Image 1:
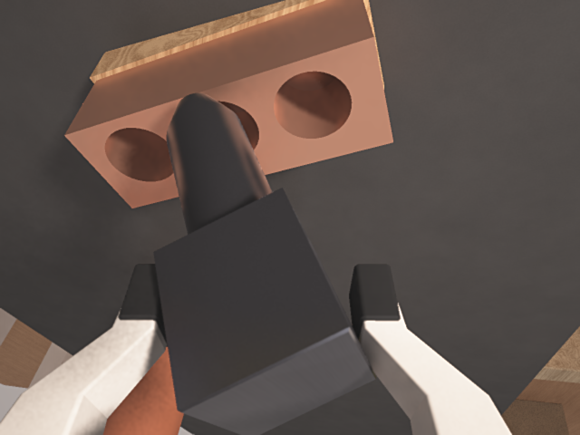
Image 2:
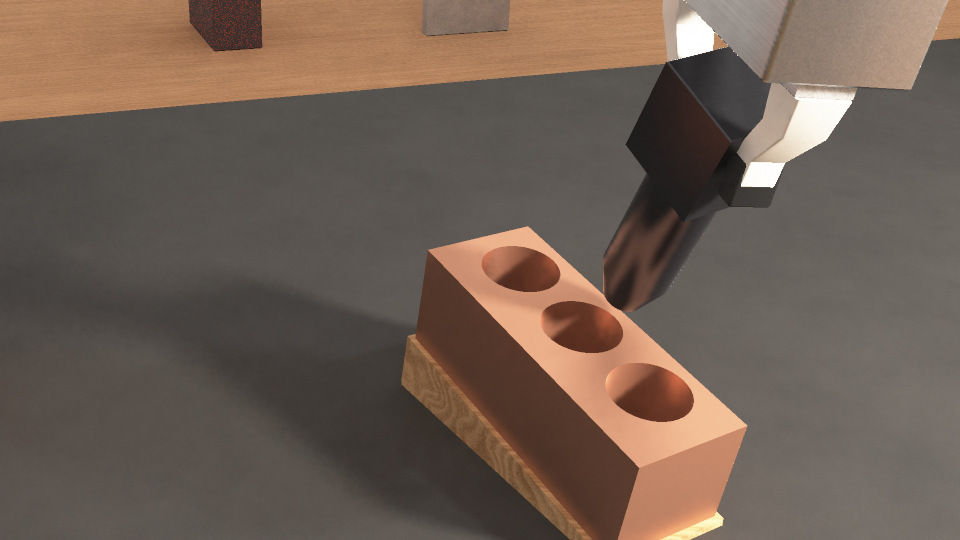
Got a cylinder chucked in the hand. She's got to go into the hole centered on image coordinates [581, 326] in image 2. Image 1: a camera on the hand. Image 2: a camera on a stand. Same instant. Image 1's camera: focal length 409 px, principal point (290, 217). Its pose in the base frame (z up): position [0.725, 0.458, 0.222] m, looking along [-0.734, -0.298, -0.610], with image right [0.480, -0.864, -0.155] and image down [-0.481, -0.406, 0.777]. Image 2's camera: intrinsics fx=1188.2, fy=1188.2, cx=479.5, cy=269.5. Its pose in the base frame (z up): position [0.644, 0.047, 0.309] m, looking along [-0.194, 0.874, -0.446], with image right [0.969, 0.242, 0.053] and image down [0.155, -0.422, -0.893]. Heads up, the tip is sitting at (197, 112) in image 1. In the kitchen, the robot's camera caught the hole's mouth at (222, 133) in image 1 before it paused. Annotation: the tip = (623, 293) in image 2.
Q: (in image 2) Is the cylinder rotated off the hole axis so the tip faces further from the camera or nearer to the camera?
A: Further
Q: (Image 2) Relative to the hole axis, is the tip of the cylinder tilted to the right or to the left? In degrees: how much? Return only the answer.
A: Left, 9 deg
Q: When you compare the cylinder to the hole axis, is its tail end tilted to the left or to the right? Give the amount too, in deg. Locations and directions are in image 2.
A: Right, 9 deg
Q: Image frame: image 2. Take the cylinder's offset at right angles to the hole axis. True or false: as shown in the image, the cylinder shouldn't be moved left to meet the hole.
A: False
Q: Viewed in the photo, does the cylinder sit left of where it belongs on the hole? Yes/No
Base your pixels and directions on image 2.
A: No
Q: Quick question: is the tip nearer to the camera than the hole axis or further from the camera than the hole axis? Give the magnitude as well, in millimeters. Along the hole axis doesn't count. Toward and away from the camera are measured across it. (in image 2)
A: Further, 13.9 mm
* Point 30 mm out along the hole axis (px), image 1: (214, 180)
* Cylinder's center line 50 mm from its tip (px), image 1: (226, 198)
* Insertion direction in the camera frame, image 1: [0.00, -0.75, 0.66]
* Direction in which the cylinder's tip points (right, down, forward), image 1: [-0.33, -0.70, 0.64]
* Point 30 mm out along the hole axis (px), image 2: (597, 262)
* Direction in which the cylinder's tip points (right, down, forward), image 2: [-0.23, 0.58, 0.78]
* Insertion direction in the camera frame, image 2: [-0.14, 0.82, 0.56]
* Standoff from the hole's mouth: 10.0 mm
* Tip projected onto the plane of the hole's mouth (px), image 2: (618, 314)
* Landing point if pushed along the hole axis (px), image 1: (201, 98)
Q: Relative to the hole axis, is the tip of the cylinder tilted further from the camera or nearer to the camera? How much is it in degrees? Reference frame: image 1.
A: Further, 7 deg
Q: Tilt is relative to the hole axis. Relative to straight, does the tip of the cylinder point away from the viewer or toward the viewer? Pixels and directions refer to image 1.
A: away
